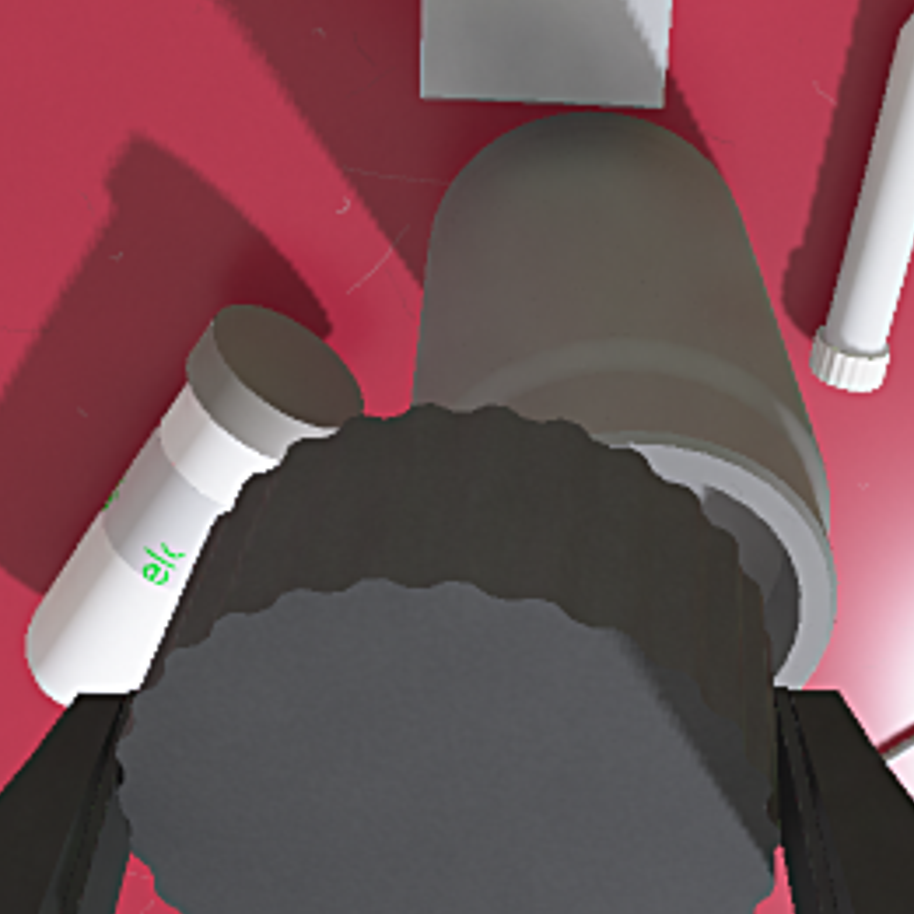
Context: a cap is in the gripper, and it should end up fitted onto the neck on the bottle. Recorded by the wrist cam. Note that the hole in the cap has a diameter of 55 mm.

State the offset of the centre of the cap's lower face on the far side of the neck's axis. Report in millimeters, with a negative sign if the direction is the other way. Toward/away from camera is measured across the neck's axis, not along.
-20.5
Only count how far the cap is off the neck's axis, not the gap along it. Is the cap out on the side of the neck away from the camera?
No
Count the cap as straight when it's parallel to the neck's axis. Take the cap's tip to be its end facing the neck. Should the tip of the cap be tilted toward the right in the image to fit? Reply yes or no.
no
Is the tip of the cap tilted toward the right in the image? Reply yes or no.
yes
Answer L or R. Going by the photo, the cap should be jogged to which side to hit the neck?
R
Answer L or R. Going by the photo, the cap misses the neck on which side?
L
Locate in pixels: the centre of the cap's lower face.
(475, 657)
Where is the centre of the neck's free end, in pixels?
(625, 621)
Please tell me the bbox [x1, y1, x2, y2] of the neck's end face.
[417, 445, 830, 770]
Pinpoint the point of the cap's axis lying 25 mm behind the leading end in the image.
(441, 841)
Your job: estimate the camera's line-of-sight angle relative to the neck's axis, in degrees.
39°
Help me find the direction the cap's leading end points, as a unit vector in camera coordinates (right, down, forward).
[0.10, -0.58, 0.81]
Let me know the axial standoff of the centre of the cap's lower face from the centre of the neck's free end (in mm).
30.4 mm
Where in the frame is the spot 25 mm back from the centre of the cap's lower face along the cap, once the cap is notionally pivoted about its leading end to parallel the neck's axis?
(471, 841)
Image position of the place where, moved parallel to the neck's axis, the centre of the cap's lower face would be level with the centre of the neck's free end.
(480, 488)
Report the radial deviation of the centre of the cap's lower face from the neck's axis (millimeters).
26.4 mm
